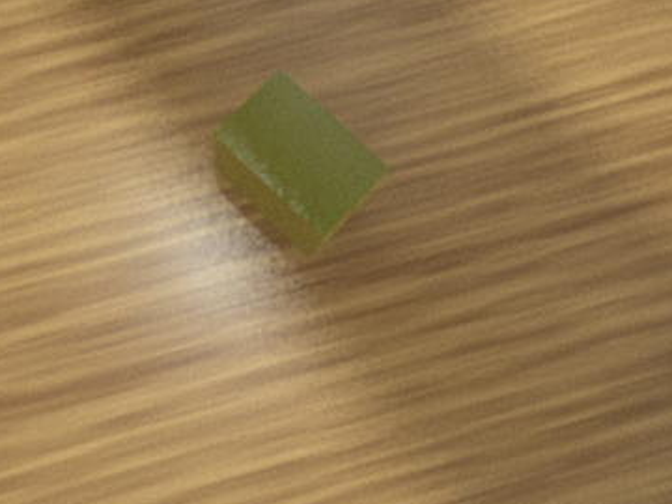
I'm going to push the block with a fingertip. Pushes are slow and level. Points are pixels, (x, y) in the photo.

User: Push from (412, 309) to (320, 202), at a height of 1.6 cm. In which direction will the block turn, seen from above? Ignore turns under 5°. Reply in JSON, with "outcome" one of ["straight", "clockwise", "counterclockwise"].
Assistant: {"outcome": "straight"}
